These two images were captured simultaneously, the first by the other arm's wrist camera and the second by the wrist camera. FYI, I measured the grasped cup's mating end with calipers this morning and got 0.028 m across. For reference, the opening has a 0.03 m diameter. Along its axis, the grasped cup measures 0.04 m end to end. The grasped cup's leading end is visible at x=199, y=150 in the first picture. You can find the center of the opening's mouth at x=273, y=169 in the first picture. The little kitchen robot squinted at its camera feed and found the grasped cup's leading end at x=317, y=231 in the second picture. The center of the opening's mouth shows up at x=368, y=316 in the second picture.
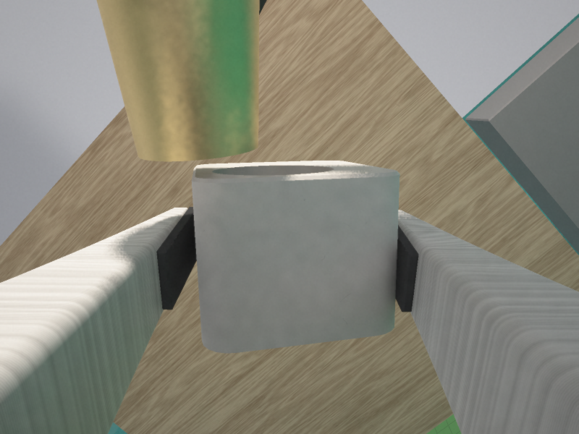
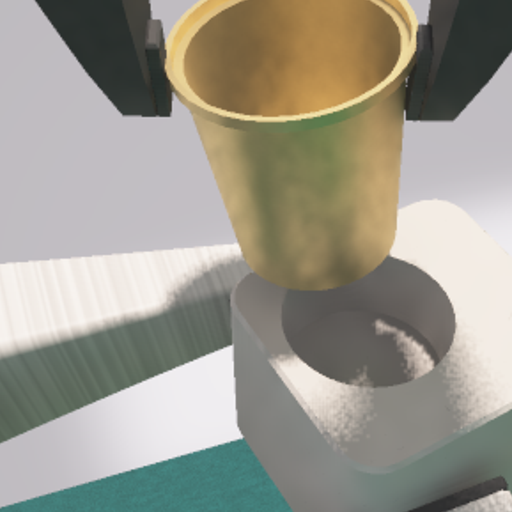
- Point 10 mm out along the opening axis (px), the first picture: x=272, y=128
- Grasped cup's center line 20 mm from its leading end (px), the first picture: x=188, y=60
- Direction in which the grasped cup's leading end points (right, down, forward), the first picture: [0.05, 0.95, 0.32]
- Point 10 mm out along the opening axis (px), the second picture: x=372, y=277
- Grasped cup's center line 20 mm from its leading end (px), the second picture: x=305, y=144
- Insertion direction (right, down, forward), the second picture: [-0.02, 0.65, 0.76]
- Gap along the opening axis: 5.2 mm
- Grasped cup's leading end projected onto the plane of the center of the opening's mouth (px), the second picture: x=316, y=251
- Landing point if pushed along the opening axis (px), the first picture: x=201, y=171
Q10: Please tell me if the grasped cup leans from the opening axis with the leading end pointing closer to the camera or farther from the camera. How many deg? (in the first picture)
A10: 7° farther
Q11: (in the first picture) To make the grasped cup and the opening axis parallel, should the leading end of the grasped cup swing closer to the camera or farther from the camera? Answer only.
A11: Closer
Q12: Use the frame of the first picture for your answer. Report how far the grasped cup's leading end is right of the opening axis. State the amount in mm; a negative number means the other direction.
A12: -17.6
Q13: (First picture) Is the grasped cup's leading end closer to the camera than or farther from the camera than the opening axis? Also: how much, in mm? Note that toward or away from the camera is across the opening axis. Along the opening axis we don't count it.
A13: 1.0 mm closer
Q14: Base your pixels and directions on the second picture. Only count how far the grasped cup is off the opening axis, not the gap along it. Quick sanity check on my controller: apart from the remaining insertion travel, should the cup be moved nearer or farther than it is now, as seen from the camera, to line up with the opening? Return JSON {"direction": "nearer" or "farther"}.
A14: {"direction": "nearer"}
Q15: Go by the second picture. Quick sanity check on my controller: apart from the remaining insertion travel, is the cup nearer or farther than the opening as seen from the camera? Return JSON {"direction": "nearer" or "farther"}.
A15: {"direction": "farther"}
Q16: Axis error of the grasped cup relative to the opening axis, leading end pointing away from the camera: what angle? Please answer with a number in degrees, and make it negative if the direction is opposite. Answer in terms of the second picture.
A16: 1
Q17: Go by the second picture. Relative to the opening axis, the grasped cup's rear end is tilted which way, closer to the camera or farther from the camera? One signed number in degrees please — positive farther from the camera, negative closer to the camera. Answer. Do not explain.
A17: -1
